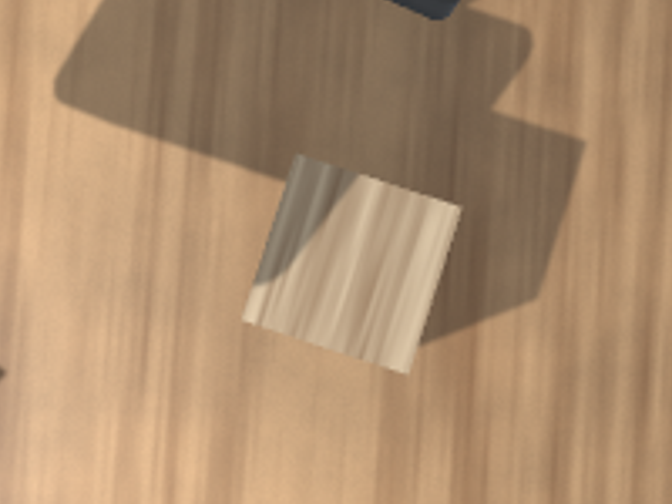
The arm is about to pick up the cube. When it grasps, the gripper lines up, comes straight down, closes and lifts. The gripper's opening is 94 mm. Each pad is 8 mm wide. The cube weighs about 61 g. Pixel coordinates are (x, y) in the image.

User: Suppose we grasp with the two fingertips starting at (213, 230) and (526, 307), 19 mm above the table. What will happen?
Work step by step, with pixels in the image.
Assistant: Way in: clear.
The fingers overlap it by 28 mm from their tips.
Width at the pads: 46 mm
Once gripped, the pads press on it head-on.
Weight: about 61 g
Center of mass: (347, 262), 1 mm horizontally from the middle of where it's gripped
The pads can hold that.
Answer: It's held firmly, and lifts cleanly.
